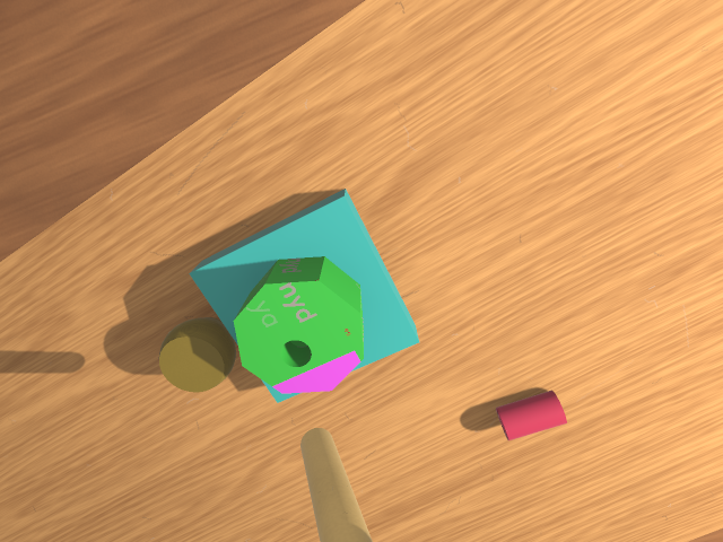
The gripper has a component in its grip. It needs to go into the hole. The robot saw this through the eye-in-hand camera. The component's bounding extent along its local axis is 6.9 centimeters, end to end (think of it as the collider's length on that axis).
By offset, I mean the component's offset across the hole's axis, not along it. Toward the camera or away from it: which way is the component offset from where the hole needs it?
Away
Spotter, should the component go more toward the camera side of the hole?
Yes
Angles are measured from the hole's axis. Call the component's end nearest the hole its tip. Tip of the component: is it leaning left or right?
Left.
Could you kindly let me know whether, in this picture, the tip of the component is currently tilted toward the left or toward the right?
The tip is tilted toward the left.
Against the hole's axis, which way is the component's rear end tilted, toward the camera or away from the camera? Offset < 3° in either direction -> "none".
Toward
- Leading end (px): (317, 443)
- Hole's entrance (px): (296, 353)
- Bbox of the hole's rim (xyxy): [280, 340, 311, 367]
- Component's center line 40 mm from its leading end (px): (339, 519)
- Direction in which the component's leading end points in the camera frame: [-0.22, -0.05, 0.97]
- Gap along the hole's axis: 43.9 mm
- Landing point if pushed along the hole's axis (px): (327, 366)
